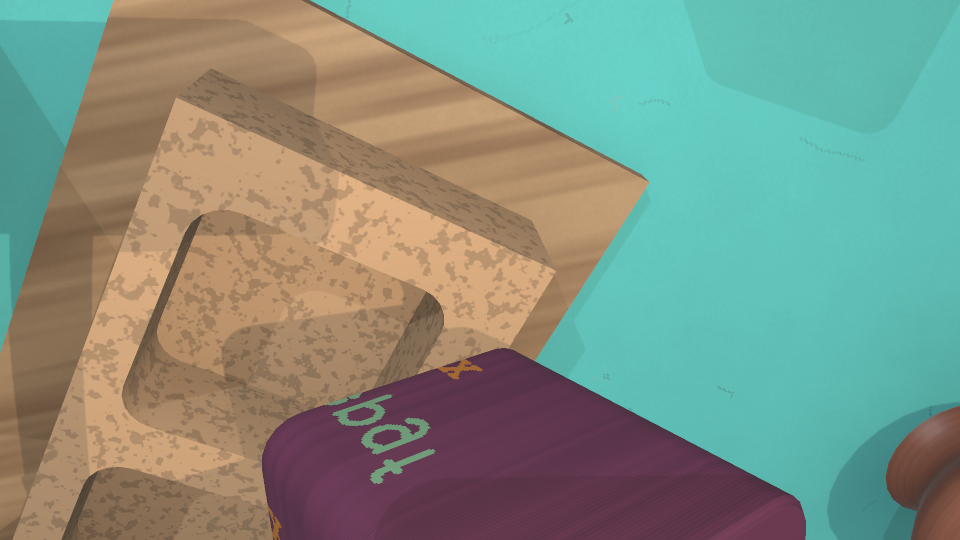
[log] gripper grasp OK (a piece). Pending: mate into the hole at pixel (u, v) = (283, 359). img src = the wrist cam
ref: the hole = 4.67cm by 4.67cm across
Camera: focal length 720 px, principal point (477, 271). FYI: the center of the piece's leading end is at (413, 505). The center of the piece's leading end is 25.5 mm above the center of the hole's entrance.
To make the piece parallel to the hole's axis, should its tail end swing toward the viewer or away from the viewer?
Away
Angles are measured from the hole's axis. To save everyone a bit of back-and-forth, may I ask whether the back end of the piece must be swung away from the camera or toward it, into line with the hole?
Away
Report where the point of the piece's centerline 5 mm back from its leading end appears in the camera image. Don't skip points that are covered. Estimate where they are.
(429, 521)
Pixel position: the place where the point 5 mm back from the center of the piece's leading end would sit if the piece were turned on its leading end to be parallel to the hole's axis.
(415, 528)
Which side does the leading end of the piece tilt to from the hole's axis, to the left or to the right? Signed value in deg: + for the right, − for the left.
-26
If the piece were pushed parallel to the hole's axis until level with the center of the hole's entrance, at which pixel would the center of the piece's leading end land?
(408, 408)
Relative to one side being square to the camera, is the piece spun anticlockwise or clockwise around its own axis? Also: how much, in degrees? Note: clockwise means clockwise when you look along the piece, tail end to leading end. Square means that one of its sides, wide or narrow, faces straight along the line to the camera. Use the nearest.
32 deg clockwise
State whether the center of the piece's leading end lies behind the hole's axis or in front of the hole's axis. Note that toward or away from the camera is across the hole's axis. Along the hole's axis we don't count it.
Behind
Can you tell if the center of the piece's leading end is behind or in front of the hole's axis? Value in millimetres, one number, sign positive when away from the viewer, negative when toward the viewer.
9.5
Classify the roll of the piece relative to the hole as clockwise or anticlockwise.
Anticlockwise
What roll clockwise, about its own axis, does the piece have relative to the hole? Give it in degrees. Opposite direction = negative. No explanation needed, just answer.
-28
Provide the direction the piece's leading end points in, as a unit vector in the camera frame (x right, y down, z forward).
[-0.56, -0.23, 0.80]
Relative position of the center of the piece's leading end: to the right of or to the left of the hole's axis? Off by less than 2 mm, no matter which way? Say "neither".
Right
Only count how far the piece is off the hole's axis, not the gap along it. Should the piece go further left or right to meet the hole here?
left
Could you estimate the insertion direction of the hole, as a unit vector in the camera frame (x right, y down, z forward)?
[-0.12, -0.43, 0.89]
